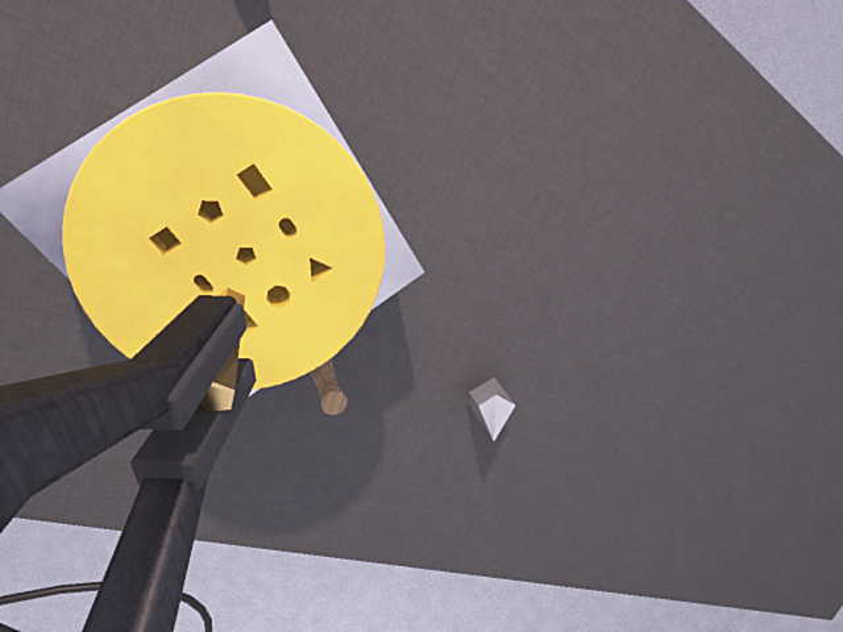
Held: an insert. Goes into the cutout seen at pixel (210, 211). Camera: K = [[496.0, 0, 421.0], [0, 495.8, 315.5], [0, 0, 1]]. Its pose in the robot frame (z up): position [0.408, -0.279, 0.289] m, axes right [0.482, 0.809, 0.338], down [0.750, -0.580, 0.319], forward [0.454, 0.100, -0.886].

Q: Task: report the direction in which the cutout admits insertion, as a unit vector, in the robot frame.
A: [0.00, 0.00, -1.00]
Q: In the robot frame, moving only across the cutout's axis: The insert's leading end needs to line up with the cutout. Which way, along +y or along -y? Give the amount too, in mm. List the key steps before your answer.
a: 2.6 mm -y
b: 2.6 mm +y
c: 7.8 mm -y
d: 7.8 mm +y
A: Move right ≈ -5.9 mm, along [0.51, 0.86, 0.00]
Move down in the image ≈ -15.1 mm, along [0.86, -0.51, 0.00]
y: -5.9 × 0.86 + -15.1 × -0.51 = 2.6 mm
So: b
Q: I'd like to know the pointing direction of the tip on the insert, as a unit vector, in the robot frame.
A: [-0.10, 0.17, -0.98]
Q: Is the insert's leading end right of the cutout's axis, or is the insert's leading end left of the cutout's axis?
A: Right
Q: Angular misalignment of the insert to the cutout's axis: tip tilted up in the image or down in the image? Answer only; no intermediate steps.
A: Up
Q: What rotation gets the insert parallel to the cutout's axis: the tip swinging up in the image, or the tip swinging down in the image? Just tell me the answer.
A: Down
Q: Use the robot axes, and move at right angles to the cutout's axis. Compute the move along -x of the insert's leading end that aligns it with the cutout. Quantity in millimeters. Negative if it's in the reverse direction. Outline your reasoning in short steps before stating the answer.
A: Move right ≈ -5.9 mm, along [0.51, 0.86, 0.00]
Move down in the image ≈ -15.1 mm, along [0.86, -0.51, 0.00]
x: -5.9 × 0.51 + -15.1 × 0.86 = -16.0 mm
So: +16.0
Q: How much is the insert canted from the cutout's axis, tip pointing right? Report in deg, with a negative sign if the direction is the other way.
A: +5
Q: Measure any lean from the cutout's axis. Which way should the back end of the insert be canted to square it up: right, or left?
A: It should be canted right.
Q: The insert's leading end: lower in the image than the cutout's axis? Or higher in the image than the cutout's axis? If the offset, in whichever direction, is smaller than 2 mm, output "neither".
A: Lower
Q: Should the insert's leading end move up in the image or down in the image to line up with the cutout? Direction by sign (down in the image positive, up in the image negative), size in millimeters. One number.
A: -15.1
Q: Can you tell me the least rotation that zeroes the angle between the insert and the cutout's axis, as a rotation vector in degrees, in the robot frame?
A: [-10, -6, 0]
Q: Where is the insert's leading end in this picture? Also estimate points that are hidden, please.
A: (230, 300)
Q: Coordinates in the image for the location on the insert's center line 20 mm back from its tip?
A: (224, 338)
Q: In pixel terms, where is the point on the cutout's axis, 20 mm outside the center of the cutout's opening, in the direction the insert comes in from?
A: (208, 218)
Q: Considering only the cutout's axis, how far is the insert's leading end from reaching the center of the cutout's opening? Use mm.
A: Hard to tell when looking along the axis: about 65 to 87 mm. A side view would settle it.
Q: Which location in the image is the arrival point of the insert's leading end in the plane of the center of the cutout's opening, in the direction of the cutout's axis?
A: (231, 247)
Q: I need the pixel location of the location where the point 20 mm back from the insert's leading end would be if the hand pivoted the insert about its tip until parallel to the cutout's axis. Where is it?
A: (230, 324)
